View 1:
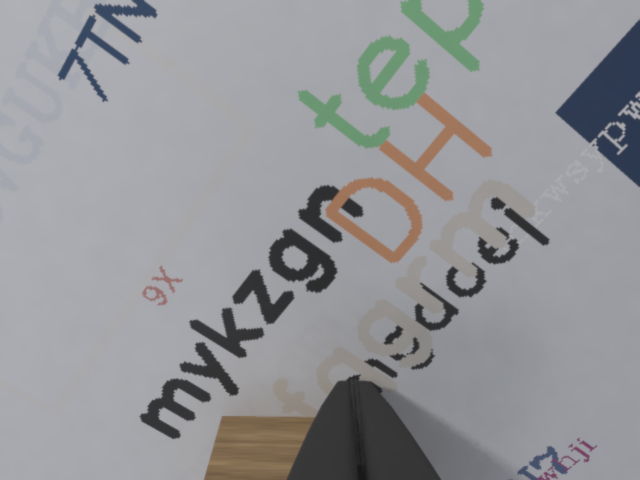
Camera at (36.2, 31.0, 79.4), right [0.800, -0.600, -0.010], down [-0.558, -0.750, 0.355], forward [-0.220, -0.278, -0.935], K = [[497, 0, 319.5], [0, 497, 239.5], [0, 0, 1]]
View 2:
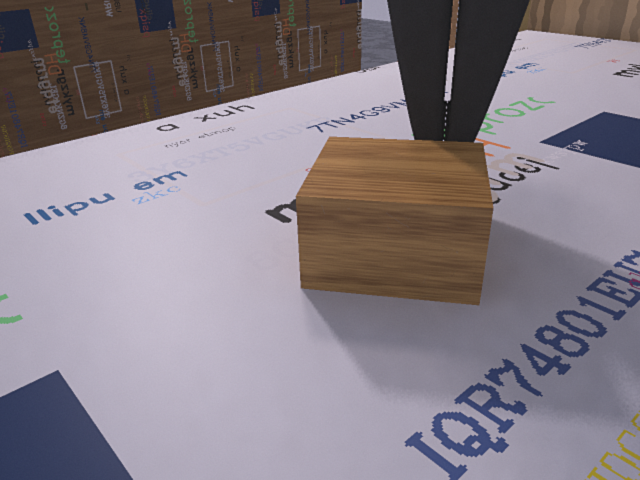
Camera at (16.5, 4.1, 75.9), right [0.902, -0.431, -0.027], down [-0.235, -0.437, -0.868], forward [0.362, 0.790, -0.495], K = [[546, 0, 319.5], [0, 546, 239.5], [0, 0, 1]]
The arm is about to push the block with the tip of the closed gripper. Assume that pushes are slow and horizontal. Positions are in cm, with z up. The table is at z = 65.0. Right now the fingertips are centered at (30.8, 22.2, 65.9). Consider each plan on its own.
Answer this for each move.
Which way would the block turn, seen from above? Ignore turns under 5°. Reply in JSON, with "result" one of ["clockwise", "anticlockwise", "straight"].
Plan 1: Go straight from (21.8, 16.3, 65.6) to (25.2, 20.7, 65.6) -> {"result": "clockwise"}
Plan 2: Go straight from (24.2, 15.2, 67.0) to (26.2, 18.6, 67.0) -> {"result": "straight"}
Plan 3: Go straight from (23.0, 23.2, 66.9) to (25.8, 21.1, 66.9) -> {"result": "clockwise"}
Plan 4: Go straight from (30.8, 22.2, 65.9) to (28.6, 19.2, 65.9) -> {"result": "clockwise"}
